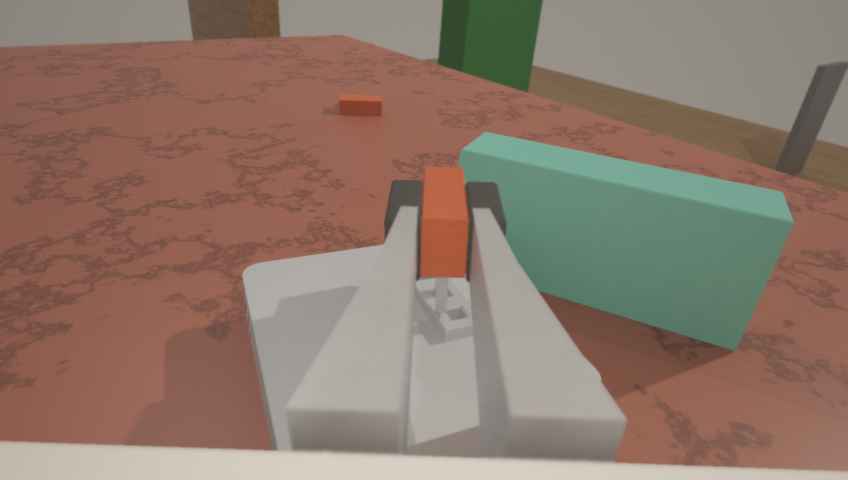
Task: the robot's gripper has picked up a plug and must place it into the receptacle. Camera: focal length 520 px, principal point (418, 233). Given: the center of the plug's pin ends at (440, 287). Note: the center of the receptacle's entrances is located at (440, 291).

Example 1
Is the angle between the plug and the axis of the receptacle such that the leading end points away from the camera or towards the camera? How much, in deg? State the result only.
away, 1°

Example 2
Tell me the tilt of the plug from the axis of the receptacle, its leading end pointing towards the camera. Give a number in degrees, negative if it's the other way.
-1

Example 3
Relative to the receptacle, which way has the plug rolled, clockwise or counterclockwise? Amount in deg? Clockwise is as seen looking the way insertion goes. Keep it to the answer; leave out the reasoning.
clockwise, 24°

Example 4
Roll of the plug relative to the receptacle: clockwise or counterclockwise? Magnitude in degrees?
clockwise, 24°

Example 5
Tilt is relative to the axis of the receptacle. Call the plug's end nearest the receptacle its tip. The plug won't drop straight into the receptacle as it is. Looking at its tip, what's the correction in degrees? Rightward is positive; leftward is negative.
-3°

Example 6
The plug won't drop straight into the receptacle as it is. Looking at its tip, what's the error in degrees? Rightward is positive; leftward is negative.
+3°

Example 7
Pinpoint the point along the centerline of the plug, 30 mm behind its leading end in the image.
(443, 208)

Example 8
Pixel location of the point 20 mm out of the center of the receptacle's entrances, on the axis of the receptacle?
(445, 240)

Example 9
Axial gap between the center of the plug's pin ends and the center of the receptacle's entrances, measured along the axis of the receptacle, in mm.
1.7 mm

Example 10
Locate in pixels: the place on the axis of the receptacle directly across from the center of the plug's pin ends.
(441, 287)

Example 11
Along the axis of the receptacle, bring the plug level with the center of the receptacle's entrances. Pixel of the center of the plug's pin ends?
(440, 291)

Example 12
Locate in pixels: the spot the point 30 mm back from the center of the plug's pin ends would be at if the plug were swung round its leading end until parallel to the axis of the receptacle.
(448, 207)
